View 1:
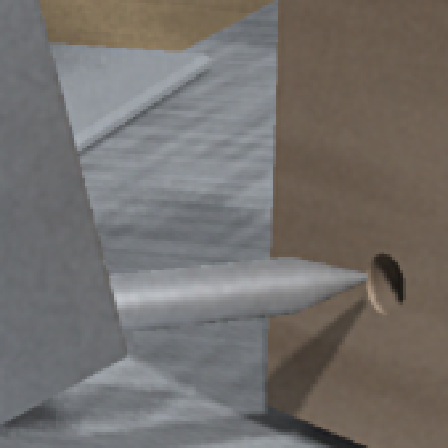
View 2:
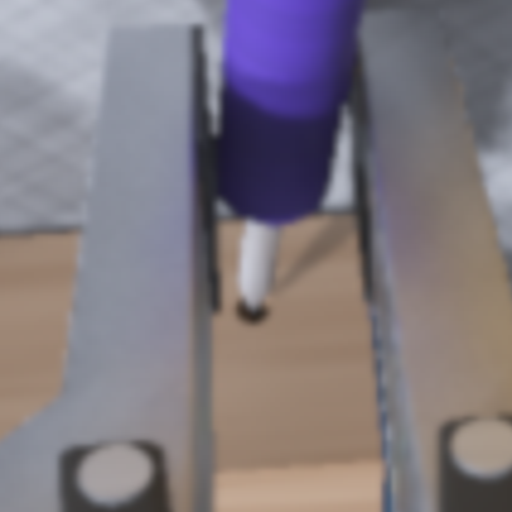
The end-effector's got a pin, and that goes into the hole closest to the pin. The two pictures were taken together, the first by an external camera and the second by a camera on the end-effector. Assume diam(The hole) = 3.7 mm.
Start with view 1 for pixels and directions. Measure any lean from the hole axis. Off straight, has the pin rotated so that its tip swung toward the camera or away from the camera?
Toward the camera
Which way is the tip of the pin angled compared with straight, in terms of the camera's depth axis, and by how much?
Toward the camera, 6°
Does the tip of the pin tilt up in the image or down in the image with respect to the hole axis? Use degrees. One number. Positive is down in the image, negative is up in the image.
+2
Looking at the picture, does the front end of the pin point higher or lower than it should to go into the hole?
lower
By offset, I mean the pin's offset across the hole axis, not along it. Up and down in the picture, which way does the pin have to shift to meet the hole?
Down
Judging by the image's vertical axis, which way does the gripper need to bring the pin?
Down
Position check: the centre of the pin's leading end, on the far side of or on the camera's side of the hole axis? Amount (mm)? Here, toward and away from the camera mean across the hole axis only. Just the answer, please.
0.1 mm to the camera's side
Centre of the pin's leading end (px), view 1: (365, 277)
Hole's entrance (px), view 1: (385, 284)
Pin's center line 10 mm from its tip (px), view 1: (216, 293)
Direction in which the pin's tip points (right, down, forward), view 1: [0.91, -0.13, 0.39]
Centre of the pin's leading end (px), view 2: (253, 307)
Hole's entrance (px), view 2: (253, 308)
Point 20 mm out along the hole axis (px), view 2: (243, 205)
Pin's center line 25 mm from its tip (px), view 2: (271, 174)
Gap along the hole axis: 1.5 mm
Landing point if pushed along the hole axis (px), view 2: (254, 313)
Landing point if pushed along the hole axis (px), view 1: (385, 274)
